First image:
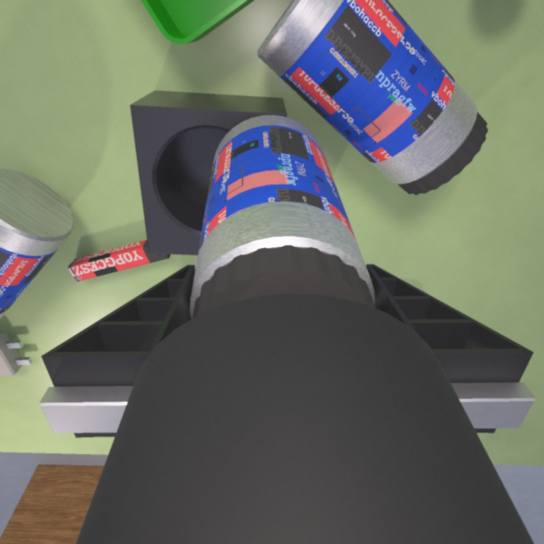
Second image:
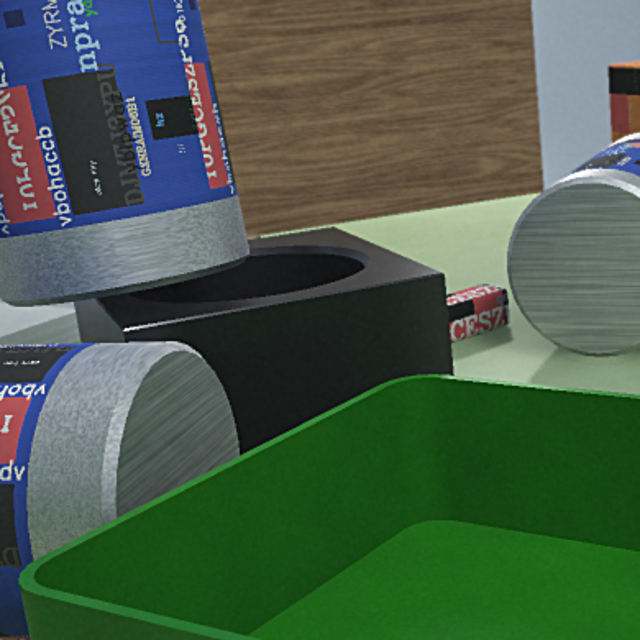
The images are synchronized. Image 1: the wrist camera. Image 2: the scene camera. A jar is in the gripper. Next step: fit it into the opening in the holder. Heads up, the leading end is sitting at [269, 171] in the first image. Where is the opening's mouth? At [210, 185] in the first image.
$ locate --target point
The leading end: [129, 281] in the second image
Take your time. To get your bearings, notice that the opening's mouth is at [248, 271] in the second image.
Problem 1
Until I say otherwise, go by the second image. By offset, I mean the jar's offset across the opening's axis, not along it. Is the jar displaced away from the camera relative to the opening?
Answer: No
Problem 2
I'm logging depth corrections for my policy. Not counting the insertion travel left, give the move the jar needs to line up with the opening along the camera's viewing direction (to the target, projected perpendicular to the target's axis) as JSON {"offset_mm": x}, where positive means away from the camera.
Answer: {"offset_mm": 19}
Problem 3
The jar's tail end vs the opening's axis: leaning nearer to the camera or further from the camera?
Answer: Further
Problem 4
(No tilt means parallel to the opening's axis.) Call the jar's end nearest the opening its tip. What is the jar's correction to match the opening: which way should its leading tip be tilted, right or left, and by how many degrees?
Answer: Left, 3 degrees
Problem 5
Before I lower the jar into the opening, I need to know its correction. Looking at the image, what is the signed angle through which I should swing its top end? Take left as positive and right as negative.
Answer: -3°
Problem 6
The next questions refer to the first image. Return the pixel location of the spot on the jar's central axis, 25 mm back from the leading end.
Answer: [271, 190]
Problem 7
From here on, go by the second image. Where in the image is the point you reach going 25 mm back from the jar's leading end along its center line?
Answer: [108, 189]
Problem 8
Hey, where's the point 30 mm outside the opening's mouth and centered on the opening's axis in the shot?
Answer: [233, 168]
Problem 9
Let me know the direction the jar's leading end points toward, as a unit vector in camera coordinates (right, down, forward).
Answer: [0.16, 0.96, 0.22]
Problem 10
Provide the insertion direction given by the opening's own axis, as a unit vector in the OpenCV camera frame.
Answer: [0.07, 0.95, 0.31]
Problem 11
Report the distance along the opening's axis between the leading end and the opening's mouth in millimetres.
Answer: 5 mm
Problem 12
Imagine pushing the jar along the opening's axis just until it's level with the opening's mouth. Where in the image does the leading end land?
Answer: [132, 300]
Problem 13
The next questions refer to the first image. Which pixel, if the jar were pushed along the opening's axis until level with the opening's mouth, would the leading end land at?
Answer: [269, 168]
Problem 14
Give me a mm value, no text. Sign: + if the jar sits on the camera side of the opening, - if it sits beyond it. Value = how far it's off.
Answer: 18
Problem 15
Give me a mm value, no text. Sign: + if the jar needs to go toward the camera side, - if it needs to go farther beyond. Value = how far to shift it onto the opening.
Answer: -18
